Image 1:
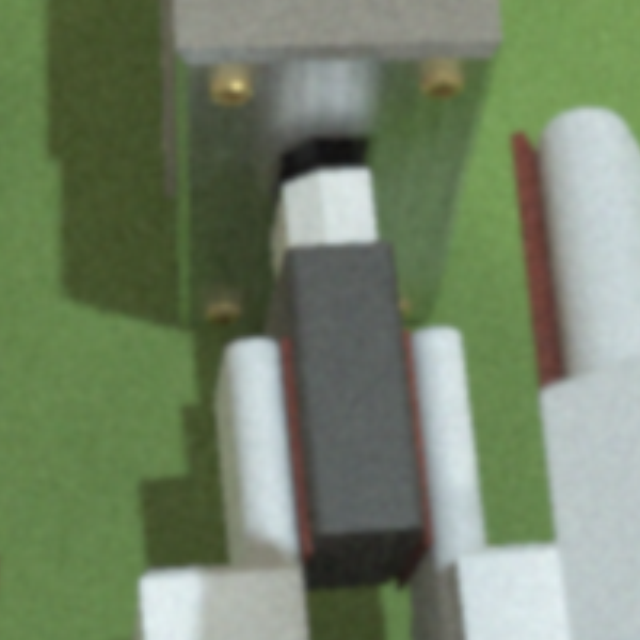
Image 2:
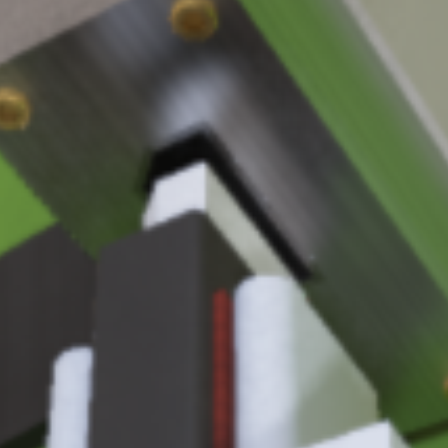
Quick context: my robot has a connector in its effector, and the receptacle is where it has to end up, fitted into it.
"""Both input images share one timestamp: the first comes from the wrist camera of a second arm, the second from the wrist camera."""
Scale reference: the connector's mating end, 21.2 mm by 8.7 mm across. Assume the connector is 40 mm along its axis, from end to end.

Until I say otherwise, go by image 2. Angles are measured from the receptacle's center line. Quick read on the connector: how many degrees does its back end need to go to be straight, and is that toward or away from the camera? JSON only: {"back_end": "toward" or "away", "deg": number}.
{"back_end": "toward", "deg": 1.8}
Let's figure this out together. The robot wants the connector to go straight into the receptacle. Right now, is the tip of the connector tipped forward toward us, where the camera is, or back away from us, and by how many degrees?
Forward toward us, 1.8 degrees.
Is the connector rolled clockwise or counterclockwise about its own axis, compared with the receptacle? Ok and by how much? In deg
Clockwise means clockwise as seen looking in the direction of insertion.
2.7° clockwise
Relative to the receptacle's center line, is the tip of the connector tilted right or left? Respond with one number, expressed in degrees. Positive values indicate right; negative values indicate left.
-5.2
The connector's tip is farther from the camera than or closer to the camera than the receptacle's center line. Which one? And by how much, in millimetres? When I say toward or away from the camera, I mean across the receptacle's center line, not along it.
1 mm farther
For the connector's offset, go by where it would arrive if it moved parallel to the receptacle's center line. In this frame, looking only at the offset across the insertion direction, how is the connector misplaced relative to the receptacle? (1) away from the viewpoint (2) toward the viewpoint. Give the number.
1
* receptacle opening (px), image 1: (320, 185)
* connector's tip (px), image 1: (316, 209)
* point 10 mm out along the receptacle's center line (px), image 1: (324, 267)
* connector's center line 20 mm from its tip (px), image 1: (334, 381)
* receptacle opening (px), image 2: (221, 222)
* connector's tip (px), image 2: (219, 246)
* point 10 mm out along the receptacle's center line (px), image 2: (213, 291)
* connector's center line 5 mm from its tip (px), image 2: (219, 281)
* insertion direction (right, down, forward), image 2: [0.09, -0.76, 0.64]
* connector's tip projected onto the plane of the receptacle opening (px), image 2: (221, 229)
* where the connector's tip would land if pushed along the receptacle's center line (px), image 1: (315, 189)
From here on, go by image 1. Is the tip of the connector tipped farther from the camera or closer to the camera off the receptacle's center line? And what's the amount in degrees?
4.8° closer
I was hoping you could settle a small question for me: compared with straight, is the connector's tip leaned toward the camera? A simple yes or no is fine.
Yes
